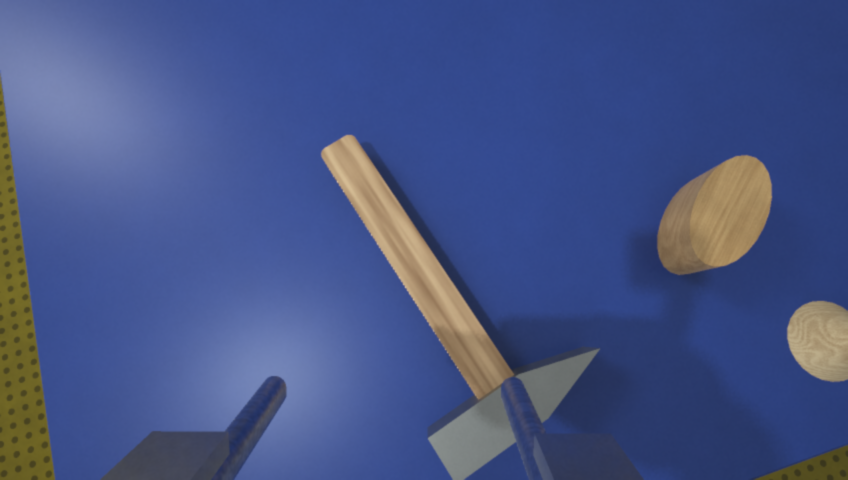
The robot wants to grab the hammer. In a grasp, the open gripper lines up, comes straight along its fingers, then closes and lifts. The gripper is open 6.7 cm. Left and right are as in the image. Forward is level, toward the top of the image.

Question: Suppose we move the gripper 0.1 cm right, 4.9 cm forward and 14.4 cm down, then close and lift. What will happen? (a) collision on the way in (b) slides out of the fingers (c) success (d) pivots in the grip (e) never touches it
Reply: d

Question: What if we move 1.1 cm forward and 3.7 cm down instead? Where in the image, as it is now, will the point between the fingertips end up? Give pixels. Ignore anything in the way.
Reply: (400, 350)

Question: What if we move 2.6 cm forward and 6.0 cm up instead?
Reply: (372, 289)

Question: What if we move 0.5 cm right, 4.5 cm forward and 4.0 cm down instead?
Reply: (413, 266)

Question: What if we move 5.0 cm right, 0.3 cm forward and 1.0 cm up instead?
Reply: (562, 382)

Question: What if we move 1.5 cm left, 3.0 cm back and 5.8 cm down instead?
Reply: (366, 445)

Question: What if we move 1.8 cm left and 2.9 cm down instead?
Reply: (351, 379)

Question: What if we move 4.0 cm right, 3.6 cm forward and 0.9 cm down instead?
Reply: (512, 280)

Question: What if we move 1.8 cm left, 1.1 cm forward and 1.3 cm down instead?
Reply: (344, 352)
